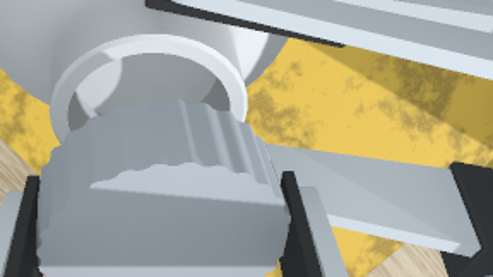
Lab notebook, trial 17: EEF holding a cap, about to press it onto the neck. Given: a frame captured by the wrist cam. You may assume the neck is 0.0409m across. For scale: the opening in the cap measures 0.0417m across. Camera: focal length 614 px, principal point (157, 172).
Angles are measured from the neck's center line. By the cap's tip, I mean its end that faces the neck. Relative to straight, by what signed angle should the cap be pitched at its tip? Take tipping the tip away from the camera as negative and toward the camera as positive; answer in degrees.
+2°
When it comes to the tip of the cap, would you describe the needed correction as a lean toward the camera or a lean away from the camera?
Toward
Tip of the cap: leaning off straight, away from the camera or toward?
Away
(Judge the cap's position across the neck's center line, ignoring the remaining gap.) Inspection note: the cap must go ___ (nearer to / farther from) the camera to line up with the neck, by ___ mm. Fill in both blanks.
Nearer to, 6.4 mm
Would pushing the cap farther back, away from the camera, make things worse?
Yes
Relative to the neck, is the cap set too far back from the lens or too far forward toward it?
Too far back from the lens, 6.4 mm.
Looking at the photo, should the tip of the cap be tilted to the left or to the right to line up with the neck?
To the right.
